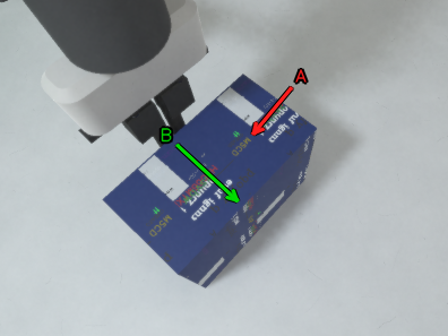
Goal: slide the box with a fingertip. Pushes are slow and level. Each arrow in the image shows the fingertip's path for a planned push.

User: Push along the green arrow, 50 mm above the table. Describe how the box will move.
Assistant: It slides along with almost no turn.
